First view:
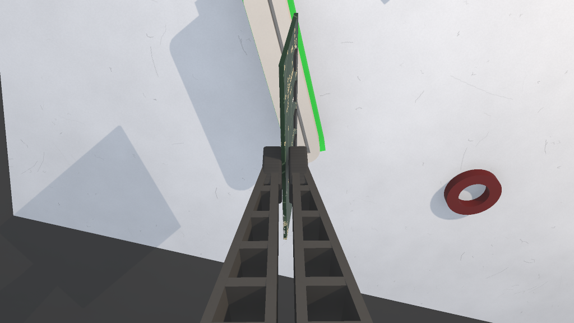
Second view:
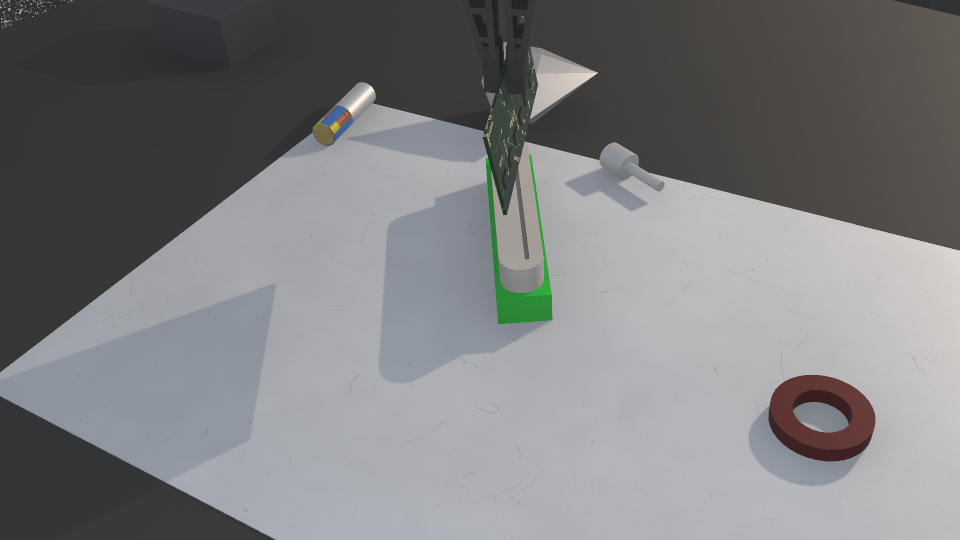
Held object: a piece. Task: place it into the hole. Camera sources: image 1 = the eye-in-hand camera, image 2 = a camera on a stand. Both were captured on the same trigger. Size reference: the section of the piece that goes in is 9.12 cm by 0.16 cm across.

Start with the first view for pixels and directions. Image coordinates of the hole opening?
(290, 83)
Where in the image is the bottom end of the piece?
(295, 109)
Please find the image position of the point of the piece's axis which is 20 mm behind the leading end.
(290, 137)
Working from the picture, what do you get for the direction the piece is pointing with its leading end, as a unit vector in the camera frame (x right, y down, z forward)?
[0.13, -0.68, 0.72]
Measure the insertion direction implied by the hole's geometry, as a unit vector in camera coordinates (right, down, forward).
[0.01, -0.60, 0.80]
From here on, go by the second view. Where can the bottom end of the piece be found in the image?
(522, 145)
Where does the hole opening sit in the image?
(519, 197)
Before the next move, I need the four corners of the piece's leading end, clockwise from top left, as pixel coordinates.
(534, 88), (537, 88), (507, 211), (504, 211)
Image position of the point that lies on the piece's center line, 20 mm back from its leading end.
(513, 108)
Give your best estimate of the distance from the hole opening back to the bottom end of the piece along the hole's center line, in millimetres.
28 mm
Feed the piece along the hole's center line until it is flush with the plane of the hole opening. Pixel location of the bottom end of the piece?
(524, 197)
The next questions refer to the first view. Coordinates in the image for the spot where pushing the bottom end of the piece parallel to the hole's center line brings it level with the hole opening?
(295, 83)
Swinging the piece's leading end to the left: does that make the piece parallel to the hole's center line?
Yes
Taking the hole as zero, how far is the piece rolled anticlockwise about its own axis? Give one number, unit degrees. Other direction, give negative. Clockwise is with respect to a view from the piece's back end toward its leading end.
-13
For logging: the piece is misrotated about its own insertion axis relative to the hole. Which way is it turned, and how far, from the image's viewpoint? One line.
clockwise 13 degrees
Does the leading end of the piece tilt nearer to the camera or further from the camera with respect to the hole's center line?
Nearer
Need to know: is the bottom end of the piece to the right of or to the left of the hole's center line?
Right
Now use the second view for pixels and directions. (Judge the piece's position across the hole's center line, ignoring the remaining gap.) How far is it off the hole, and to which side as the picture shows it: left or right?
2 mm to the right
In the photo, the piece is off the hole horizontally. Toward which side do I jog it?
The left side
